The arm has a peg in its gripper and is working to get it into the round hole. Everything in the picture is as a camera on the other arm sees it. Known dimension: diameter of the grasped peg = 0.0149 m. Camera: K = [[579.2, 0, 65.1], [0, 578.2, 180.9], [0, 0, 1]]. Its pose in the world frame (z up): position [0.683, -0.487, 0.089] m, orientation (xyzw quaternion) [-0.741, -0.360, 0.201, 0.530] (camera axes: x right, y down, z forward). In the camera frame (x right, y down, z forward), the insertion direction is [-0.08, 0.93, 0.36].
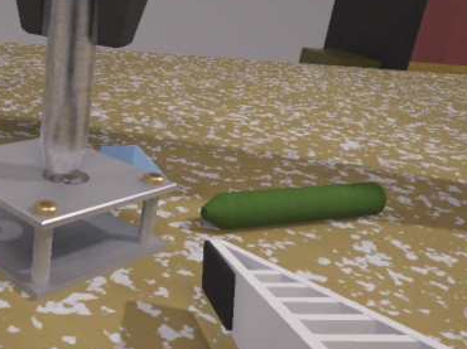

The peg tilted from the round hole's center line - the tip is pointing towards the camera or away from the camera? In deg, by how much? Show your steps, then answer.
If it were straight, the peg would be seen about 70° from end-on
It's seen about 70° from end-on
Its rear end leans 70 - 70 = 0°
Final answer: 0 deg
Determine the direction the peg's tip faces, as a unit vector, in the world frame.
[0.00, 0.00, -1.00]
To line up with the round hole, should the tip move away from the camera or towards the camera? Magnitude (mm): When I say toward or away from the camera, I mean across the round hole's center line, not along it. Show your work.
Tip at [61, 168], round hole at [65, 175]
Gap along the axis ≈ 2.6 mm
Pushed straight in, it lands at [60, 176]
Its miss has a component of 0.8 px towards the camera
Scale that way ≈ 1.09 px/mm
Offset = 0.8 / 1.09 = 0.7 mm
Final answer: away, 0.7 mm
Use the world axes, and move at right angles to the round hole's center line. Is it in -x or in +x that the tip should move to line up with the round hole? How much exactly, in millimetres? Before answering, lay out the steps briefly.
Move right ≈ 1.6 mm, along [0.68, 0.73, 0.00]
Move away from the camera ≈ 0.7 mm, along [-0.73, 0.68, 0.00]
x: 1.6 × 0.68 + 0.7 × -0.73 = 0.6 mm
Final answer: +x, 0.6 mm
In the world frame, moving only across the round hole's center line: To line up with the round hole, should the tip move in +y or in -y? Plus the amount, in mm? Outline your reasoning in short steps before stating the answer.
Move right ≈ 1.6 mm, along [0.68, 0.73, 0.00]
Move away from the camera ≈ 0.7 mm, along [-0.73, 0.68, 0.00]
y: 1.6 × 0.73 + 0.7 × 0.68 = 1.6 mm
Final answer: +y, 1.6 mm
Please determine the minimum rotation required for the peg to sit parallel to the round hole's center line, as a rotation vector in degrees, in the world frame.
[0, 0, 0]
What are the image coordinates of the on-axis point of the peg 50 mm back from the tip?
[75, 4]
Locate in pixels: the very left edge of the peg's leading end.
[46, 167]
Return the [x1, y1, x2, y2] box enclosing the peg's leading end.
[46, 163, 76, 173]
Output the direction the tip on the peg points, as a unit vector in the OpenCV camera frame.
[-0.08, 0.93, 0.36]
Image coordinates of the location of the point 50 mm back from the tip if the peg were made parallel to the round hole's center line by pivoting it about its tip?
[75, 4]
